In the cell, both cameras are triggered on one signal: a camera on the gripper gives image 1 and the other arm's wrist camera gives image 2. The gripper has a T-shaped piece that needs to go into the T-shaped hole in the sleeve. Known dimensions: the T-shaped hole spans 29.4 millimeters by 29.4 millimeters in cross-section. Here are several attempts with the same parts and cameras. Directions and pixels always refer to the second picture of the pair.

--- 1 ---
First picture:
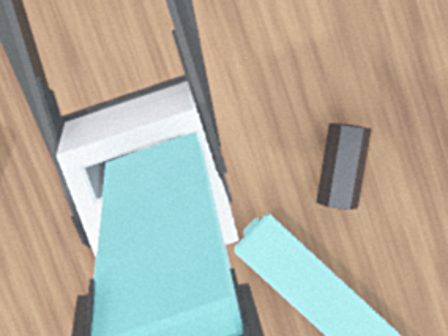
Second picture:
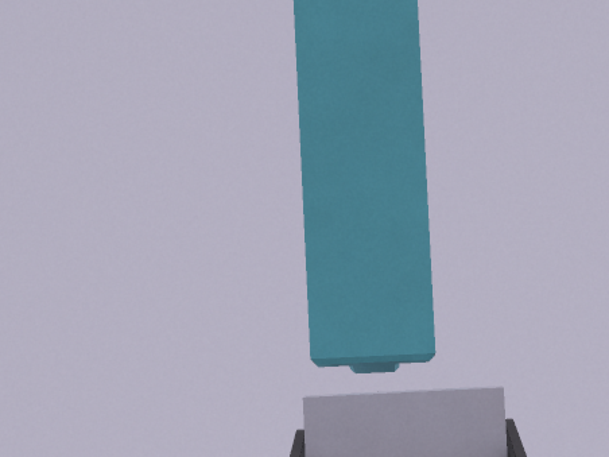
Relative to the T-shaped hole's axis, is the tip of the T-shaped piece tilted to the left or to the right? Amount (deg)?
0 degrees
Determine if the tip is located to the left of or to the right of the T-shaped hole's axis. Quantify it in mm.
left, 6 mm
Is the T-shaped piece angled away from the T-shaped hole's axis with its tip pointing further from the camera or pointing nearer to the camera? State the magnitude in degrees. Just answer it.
0 degrees
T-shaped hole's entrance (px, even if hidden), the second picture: [403, 397]

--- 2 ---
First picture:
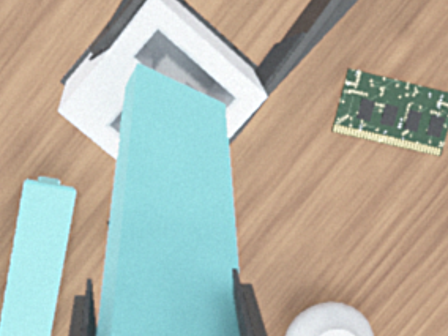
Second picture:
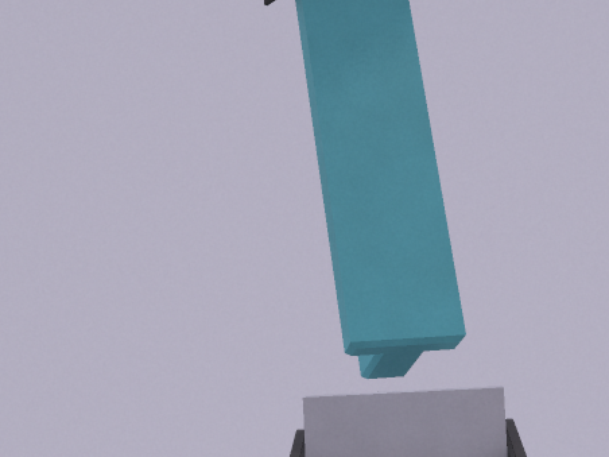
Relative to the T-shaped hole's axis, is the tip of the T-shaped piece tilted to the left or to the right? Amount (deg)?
right, 6 degrees
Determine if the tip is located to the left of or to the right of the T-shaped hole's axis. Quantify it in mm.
left, 1 mm
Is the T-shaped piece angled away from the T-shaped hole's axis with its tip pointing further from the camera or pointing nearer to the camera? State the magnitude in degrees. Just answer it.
nearer, 10 degrees
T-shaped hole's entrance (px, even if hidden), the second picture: [403, 397]
